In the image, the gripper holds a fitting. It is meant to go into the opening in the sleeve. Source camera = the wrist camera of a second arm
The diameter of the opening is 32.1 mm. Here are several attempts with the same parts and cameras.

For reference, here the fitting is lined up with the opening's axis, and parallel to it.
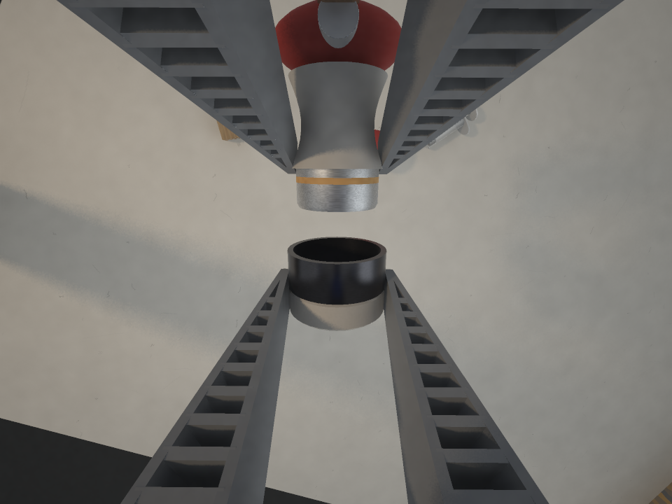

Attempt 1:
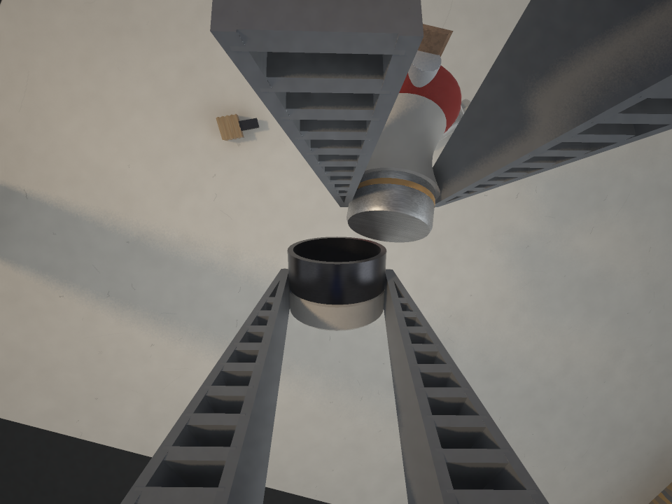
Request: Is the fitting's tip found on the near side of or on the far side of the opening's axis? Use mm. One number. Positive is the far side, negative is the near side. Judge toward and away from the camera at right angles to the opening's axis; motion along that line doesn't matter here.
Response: -7.4
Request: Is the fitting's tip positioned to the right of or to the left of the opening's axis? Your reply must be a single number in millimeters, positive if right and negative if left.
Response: 17.4
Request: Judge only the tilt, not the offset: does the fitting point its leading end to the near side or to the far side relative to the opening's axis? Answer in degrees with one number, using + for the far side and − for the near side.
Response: -33.3
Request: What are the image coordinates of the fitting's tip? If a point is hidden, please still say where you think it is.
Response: (387, 228)
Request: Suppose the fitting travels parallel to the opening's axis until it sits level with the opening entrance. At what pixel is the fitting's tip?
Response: (386, 255)
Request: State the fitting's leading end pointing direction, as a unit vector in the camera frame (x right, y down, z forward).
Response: [-0.17, 0.95, -0.27]

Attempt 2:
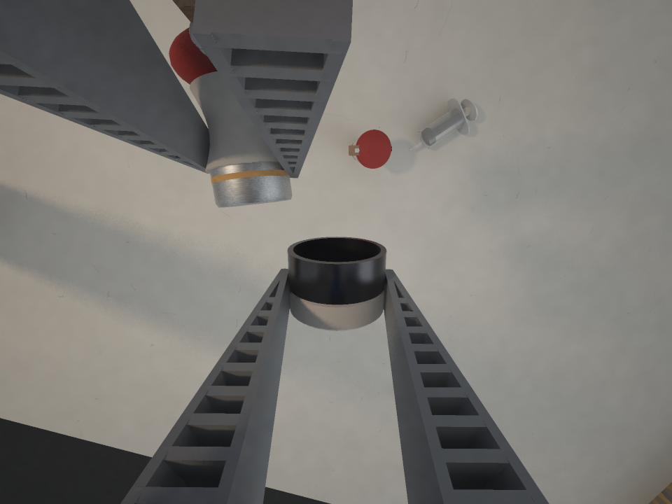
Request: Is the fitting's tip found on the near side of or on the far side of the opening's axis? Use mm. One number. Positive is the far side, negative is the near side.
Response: 12.0
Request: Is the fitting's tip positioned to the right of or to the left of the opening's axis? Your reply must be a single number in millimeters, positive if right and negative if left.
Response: -29.5
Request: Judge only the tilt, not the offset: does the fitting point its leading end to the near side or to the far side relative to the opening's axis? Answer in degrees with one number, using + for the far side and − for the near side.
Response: -7.6
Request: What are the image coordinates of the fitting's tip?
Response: (255, 203)
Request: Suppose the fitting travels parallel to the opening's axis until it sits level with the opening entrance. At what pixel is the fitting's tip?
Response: (258, 242)
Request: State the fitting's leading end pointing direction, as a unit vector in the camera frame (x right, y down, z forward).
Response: [0.12, 0.98, 0.17]

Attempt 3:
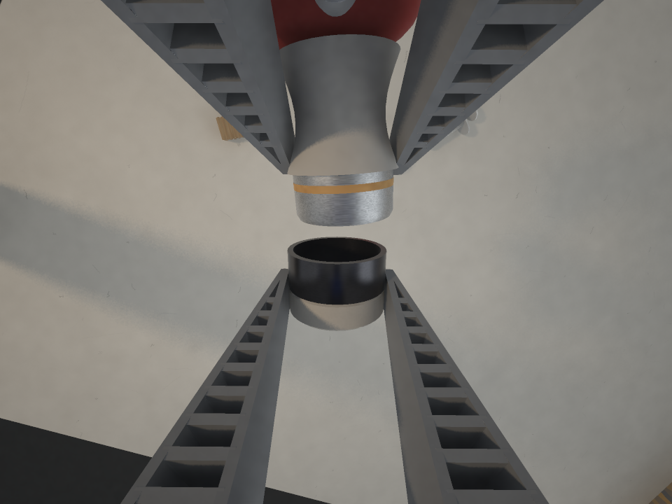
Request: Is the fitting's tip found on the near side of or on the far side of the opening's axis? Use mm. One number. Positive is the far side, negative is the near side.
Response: -17.4
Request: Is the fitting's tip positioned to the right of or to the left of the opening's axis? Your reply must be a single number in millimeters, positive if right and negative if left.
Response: 2.4
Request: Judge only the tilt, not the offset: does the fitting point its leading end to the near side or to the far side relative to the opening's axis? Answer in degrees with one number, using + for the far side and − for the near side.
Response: 3.5
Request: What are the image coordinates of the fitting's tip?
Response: (344, 214)
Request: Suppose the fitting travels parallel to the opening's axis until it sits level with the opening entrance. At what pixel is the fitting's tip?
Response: (344, 263)
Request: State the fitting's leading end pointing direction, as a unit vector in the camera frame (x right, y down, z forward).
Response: [0.06, 0.94, 0.34]

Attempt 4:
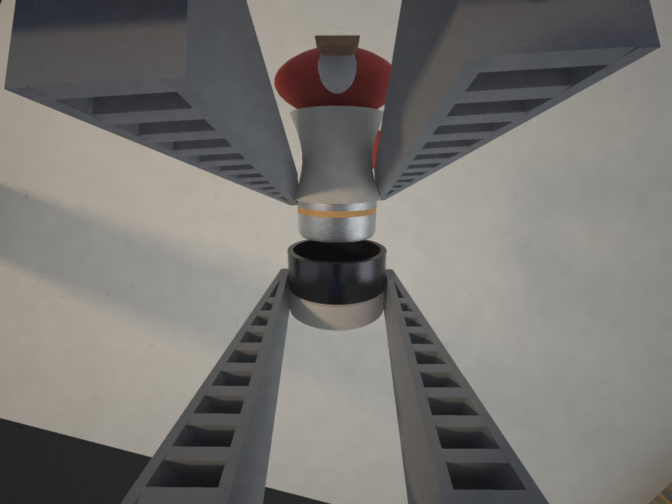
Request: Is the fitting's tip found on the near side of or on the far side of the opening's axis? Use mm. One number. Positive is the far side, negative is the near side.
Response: 1.9
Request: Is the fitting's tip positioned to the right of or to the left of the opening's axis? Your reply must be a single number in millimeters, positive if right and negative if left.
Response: -0.1
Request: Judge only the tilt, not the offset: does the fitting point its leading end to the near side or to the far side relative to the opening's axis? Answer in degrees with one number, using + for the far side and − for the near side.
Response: 0.0
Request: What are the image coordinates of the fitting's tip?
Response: (336, 233)
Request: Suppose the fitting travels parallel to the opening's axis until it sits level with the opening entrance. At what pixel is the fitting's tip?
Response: (336, 246)
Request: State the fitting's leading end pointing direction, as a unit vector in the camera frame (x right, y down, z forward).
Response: [0.00, 0.96, 0.28]

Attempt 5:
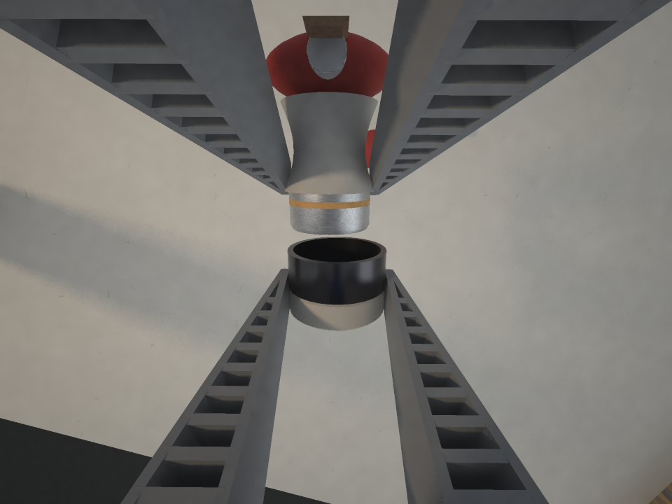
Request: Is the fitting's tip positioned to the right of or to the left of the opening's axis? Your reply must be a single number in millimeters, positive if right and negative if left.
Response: -2.6
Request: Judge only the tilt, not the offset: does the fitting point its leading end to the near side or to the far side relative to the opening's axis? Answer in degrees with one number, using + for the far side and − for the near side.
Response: 0.0
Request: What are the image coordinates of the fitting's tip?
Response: (329, 226)
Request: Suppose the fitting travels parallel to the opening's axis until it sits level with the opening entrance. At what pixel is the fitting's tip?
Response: (329, 248)
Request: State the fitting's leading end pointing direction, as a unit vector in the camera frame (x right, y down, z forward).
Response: [0.00, 0.96, 0.28]

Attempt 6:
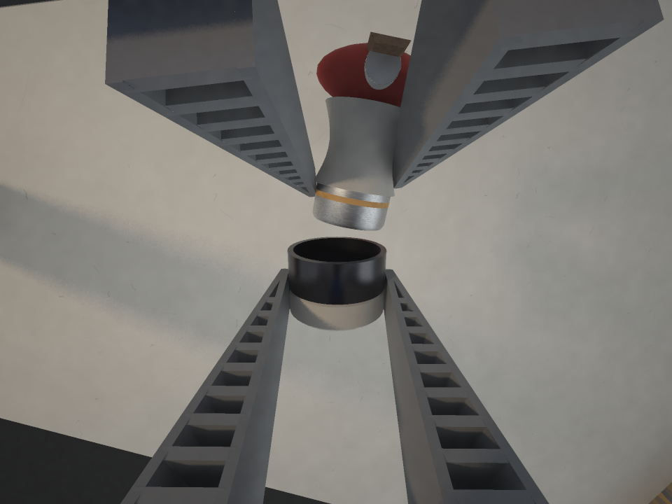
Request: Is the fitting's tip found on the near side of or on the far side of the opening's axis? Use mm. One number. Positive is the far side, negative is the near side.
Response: 9.1
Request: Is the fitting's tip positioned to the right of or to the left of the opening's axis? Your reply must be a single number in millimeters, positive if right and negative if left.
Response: 3.9
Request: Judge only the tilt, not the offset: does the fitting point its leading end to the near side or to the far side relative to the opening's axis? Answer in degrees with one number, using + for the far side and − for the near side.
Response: 0.3
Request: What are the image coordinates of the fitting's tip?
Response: (347, 221)
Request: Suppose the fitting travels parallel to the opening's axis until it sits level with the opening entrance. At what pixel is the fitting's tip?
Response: (347, 242)
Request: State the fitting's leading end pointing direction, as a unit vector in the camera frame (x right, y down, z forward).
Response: [-0.18, 0.94, 0.29]

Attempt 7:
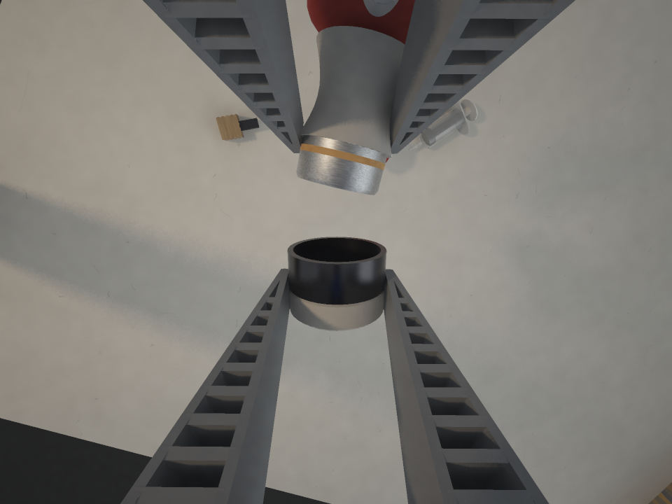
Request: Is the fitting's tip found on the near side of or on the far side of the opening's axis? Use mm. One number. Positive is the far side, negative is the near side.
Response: -2.2
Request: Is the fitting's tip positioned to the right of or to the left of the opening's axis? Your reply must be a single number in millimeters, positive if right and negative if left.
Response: -0.3
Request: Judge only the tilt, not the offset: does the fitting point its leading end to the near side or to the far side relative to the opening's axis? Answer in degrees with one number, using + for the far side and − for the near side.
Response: -1.0
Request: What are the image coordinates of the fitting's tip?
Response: (336, 185)
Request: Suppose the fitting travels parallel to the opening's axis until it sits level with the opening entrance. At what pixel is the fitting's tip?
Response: (336, 249)
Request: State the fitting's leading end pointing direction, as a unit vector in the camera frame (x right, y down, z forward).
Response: [-0.23, 0.94, 0.26]
